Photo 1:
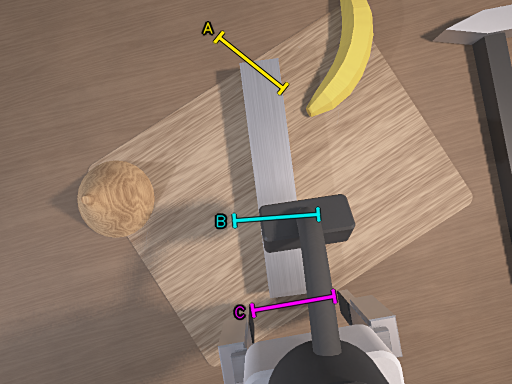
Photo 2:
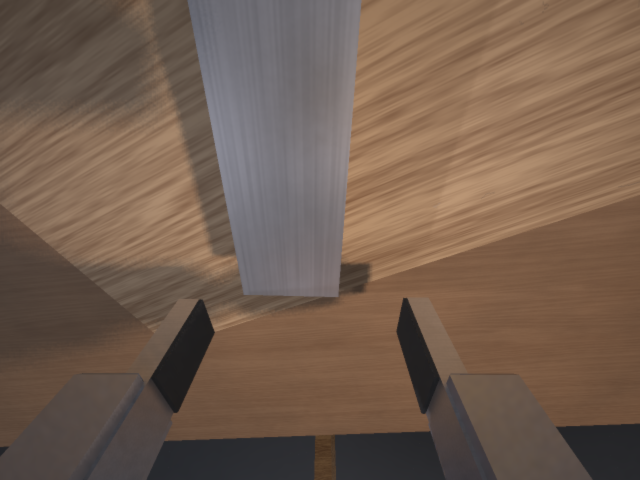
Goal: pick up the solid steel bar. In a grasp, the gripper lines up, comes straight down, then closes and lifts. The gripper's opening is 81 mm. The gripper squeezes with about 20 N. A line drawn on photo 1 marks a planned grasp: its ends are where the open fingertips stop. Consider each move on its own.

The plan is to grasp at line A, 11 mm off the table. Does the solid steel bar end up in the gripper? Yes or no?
No

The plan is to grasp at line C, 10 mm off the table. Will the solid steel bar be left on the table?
Yes.

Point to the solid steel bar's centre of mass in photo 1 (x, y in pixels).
(273, 178)
